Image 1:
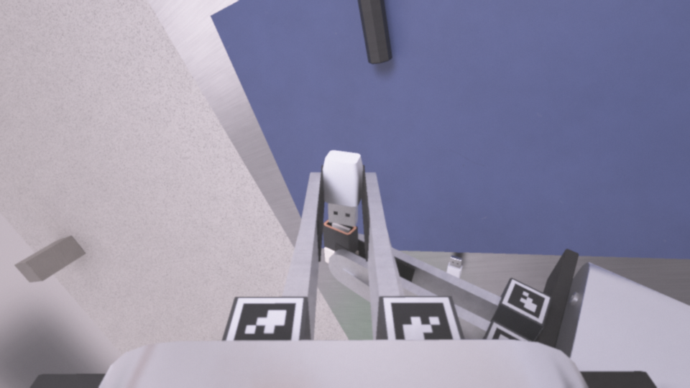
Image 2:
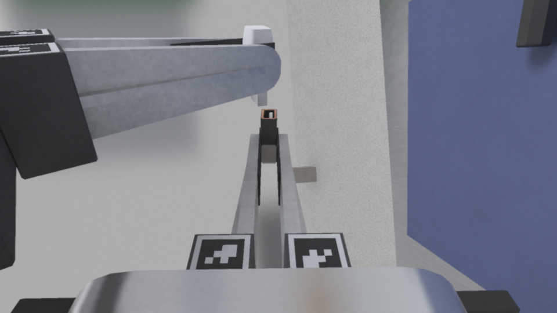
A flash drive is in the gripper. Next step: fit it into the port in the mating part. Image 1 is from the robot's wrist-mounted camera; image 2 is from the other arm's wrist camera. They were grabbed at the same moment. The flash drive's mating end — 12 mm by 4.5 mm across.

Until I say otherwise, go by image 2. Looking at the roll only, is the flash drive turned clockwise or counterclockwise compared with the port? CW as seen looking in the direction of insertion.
counterclockwise
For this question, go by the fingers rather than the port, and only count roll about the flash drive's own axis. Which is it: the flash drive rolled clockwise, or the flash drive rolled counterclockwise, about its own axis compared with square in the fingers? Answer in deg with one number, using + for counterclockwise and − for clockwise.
-16
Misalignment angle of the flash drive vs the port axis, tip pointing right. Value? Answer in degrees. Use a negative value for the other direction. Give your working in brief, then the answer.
Tip at (258, 101)
30 mm back along its center line: (257, 31)
If it were straight, that would be at (257, 31)
The difference has a component of 0.2 px right
At about 2.43 px/mm, that's 0.2 / 2.43 = 0.1 mm
Its tail end leans asin(0.1 / 30) = 0° that way
Answer: 0
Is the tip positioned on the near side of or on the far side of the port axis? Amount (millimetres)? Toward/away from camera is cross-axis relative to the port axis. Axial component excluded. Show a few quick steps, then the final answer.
Image 2: tip at (258, 101), port at (269, 113)
Image 1: tip at (343, 221), port at (339, 225)
Let g be the gap along the axis, d the offset away from image 2's camera, and s the offset to the right in image 2
s ≈ -4.8 mm
In image 2 it looks 5.4 mm out along the axis: 0.95 g + 0.32 d + 0.01 s = 5.4
In image 1 it looks 1.5 mm across the axis (right is positive): -0.81 d + 0.59 s = 1.5
Solving: g = 7.5 mm, d = -5.3 mm
Answer: near side, 5.3 mm
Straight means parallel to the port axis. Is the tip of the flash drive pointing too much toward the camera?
No
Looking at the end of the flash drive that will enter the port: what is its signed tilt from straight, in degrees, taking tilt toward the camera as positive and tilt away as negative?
-3°
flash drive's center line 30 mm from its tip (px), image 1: (342, 160)
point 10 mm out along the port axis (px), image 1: (338, 207)
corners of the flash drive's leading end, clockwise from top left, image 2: (250, 98), (259, 97), (267, 105), (257, 106)
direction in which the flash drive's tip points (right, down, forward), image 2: [-0.02, 0.88, 0.48]
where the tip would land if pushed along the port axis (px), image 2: (258, 117)
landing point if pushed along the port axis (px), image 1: (343, 235)
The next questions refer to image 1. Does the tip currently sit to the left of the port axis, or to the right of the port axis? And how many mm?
right, 1.5 mm
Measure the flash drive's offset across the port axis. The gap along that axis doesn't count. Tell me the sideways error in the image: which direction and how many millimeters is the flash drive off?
Right, 1.5 mm
